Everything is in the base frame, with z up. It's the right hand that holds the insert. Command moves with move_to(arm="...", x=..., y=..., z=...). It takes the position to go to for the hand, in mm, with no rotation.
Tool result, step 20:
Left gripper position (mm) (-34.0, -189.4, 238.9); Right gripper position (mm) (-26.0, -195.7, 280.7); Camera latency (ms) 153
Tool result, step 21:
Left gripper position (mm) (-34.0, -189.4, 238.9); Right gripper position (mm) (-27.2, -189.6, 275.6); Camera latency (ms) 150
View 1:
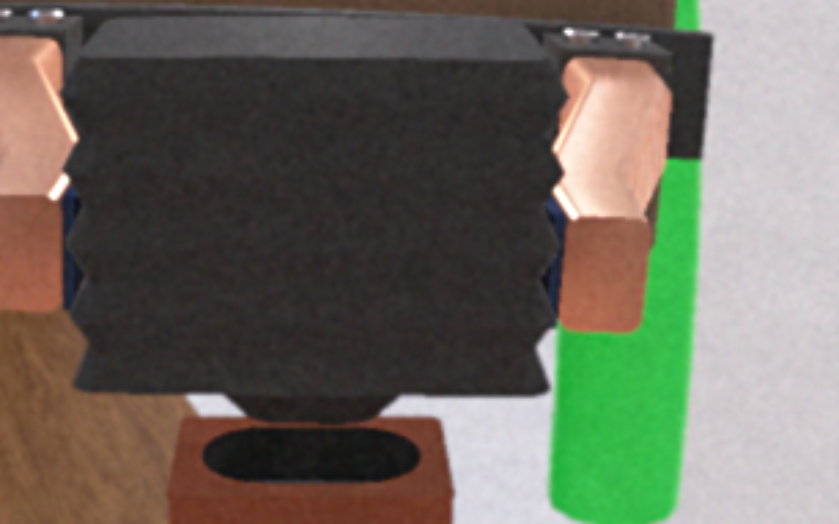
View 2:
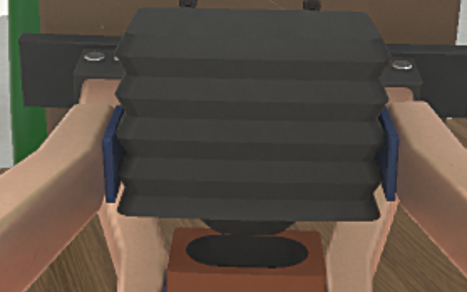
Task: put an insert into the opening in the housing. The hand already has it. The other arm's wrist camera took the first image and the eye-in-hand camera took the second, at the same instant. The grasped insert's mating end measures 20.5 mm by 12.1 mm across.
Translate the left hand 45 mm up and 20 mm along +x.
move_to(arm="left", x=-14.0, y=-189.4, z=283.9)
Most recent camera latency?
150 ms
